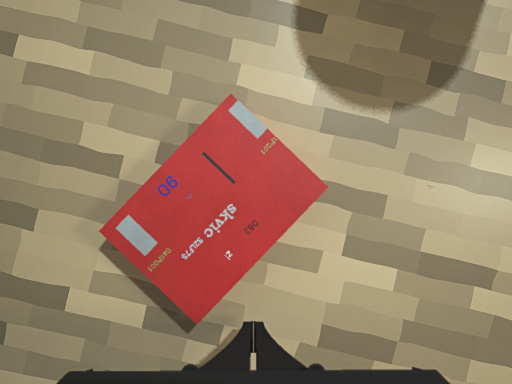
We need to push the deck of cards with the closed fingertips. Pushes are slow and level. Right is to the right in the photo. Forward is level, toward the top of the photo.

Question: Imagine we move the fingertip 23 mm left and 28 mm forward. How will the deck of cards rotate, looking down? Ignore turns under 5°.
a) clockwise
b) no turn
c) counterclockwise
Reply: a

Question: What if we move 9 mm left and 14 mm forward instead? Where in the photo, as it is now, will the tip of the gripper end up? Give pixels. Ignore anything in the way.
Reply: (232, 297)

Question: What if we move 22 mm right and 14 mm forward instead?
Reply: (302, 295)

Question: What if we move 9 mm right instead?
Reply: (273, 328)
